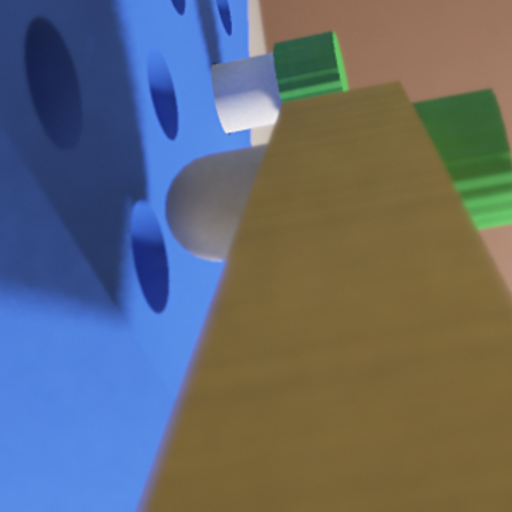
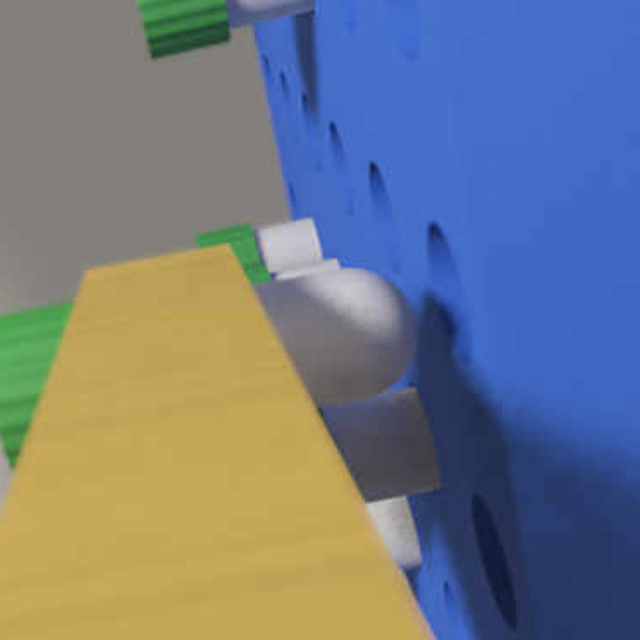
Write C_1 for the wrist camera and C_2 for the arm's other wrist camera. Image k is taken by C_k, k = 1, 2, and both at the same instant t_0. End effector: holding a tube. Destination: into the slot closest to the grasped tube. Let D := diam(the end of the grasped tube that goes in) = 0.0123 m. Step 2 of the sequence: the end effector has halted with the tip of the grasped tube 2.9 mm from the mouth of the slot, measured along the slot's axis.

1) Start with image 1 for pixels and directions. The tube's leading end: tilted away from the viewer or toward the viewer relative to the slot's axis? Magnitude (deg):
2° toward
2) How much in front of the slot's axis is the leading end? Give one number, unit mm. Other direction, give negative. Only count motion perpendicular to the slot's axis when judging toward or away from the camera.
+0.6
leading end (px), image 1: (167, 216)
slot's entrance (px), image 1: (151, 256)
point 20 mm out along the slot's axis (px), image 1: (321, 222)
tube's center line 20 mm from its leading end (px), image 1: (339, 184)
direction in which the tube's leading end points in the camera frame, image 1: [-0.98, 0.18, 0.05]
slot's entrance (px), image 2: (448, 292)
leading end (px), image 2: (415, 321)
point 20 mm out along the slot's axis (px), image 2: (229, 341)
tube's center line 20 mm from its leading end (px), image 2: (202, 360)
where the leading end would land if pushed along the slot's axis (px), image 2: (446, 315)
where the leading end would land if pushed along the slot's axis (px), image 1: (143, 220)
